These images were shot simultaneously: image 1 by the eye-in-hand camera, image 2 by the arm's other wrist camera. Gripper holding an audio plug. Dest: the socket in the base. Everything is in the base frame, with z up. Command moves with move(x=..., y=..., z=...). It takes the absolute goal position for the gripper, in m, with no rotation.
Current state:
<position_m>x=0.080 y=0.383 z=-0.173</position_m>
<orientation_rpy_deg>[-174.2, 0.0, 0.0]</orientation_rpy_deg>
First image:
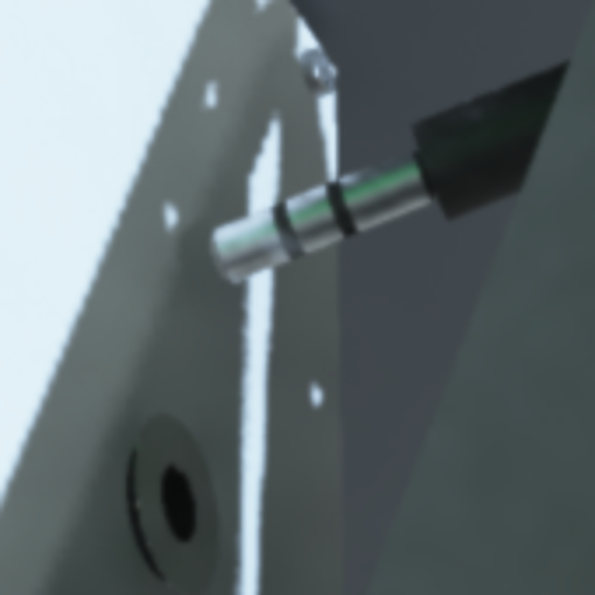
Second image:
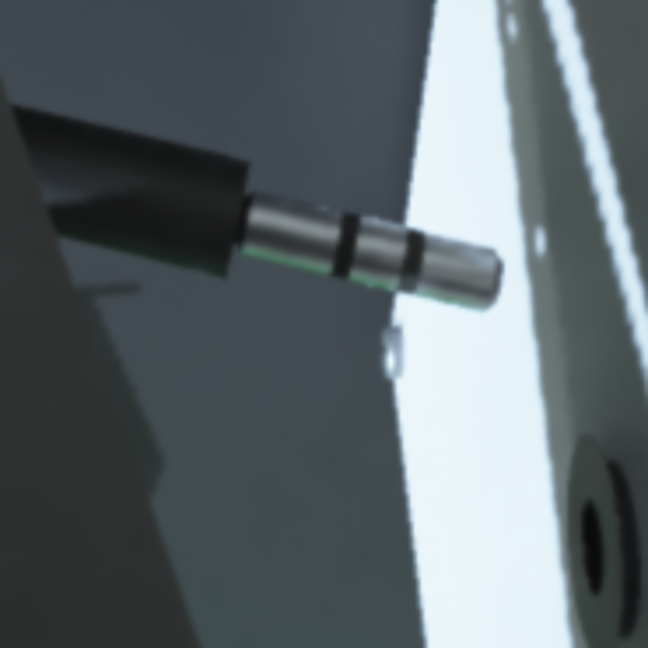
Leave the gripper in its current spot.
move(x=0.080, y=0.383, z=-0.173)
